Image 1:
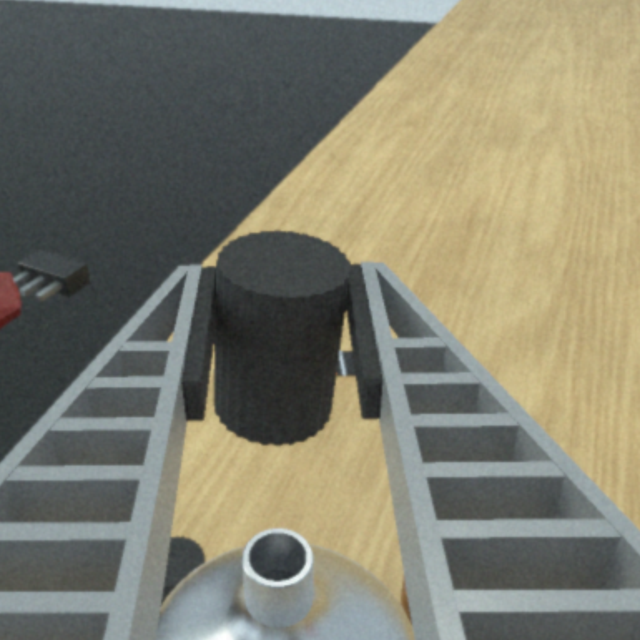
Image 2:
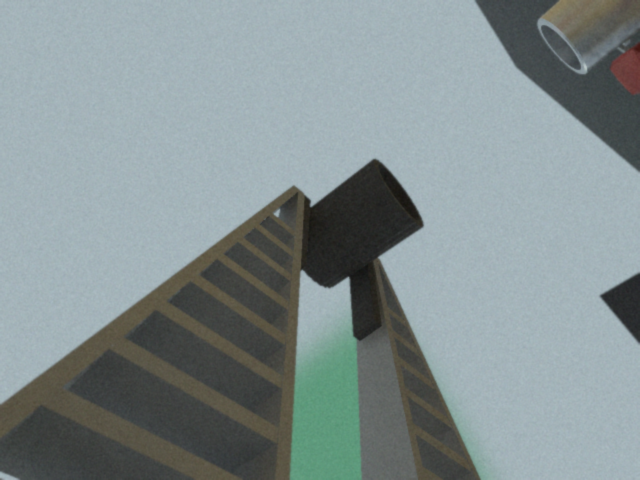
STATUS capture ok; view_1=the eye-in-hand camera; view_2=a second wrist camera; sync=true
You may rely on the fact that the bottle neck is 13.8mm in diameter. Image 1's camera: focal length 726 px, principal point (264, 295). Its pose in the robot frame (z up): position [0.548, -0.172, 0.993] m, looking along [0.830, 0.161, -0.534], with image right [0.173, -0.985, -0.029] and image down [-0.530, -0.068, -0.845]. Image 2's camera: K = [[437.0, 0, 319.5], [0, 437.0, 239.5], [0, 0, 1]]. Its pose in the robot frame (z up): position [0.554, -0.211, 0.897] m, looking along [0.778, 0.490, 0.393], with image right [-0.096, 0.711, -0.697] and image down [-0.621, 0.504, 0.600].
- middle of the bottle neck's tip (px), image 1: (277, 556)
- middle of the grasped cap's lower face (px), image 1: (272, 404)
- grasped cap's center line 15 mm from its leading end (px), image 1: (278, 326)
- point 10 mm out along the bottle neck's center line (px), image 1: (276, 520)
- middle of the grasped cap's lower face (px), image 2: (399, 192)
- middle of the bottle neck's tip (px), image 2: (560, 47)
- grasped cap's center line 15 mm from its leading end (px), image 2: (346, 229)
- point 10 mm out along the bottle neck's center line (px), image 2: (515, 86)
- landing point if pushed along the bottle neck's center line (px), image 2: (568, 50)
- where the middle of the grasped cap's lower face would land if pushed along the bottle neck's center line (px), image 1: (277, 570)
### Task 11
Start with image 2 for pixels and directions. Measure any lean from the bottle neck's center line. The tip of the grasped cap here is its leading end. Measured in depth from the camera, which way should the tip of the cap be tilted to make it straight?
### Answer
Toward the camera
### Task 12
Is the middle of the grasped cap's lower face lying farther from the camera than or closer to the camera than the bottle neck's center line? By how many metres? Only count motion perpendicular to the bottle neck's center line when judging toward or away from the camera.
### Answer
0.0029 m closer
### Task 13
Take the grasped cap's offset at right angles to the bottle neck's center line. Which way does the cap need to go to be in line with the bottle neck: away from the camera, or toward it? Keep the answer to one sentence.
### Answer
It needs to go away from the camera.
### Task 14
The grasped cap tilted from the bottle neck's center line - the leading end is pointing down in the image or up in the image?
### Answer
down
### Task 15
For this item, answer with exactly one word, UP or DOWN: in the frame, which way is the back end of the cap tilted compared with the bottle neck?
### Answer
UP
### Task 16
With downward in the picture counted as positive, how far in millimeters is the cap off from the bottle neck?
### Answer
+1.4 mm
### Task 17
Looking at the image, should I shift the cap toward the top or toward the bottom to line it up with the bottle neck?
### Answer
Shift it toward the top of the image.
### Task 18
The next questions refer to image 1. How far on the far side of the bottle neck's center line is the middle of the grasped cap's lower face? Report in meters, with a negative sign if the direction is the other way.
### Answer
-0.0032
